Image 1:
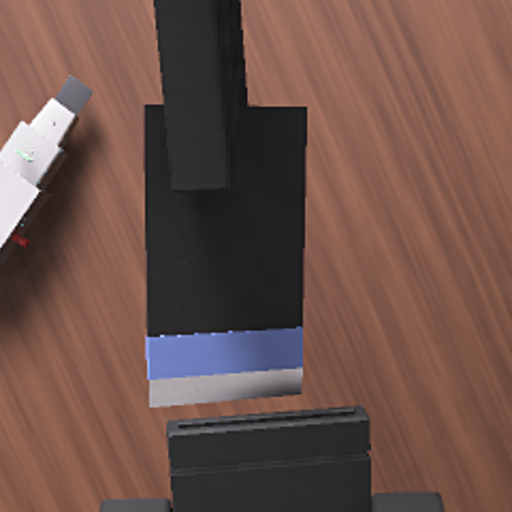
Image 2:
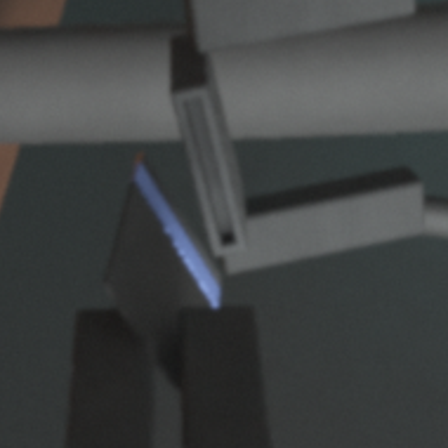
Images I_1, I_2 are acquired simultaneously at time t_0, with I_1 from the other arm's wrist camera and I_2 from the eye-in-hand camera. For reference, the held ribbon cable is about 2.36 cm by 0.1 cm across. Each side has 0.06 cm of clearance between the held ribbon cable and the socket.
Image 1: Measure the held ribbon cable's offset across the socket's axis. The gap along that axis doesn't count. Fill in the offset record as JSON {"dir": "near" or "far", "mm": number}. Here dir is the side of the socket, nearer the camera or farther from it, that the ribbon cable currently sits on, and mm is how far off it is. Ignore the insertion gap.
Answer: {"dir": "far", "mm": 5.6}
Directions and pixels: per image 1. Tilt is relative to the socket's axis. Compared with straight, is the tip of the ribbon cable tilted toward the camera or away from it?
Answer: The tip is tilted 5° toward the camera.
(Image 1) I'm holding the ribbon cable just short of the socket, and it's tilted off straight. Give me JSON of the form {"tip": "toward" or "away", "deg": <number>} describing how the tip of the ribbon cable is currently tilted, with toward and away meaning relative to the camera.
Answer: {"tip": "toward", "deg": 5}
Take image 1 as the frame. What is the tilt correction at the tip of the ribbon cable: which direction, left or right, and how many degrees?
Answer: Right, 3°
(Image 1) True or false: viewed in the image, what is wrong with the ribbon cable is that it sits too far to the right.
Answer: False
